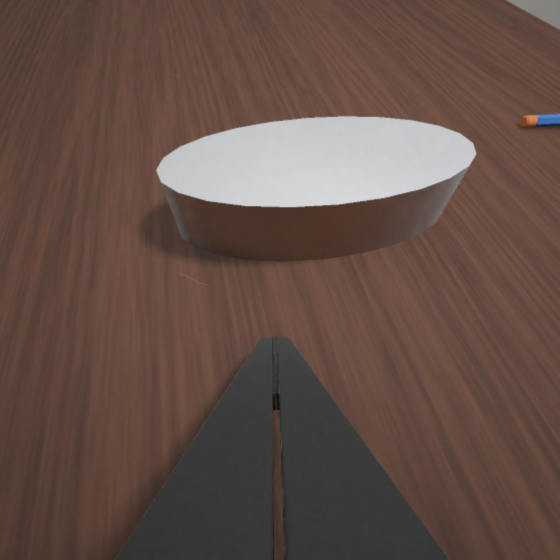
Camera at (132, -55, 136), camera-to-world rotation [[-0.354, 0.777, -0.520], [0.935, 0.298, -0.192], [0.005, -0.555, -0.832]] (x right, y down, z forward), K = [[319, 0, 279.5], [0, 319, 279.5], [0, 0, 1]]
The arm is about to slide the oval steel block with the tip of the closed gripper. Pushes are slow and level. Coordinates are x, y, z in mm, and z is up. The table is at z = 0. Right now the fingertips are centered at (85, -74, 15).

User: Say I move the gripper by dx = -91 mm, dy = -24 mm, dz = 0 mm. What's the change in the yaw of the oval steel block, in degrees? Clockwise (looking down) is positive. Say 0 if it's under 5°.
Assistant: 19

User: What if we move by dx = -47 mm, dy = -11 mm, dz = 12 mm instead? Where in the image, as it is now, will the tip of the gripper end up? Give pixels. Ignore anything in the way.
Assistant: (289, 234)
